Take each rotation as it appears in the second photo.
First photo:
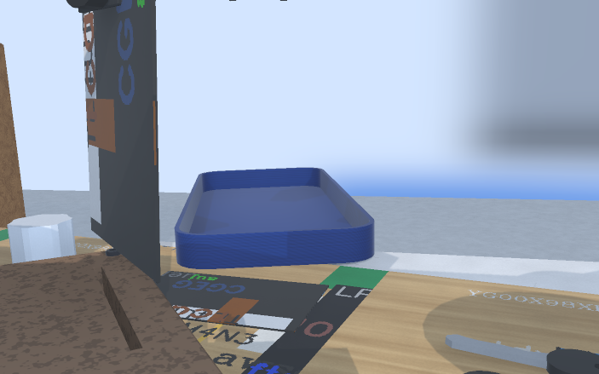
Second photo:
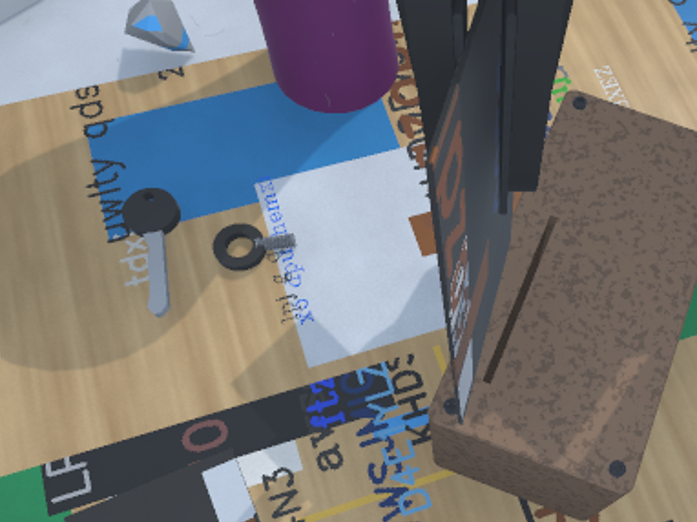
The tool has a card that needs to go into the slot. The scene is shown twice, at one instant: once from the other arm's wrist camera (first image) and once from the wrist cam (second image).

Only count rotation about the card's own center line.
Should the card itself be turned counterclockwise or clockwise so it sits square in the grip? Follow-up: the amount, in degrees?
counterclockwise, 13 deg
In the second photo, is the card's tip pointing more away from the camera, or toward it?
away
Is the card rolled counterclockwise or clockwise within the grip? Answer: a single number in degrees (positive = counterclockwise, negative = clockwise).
-13
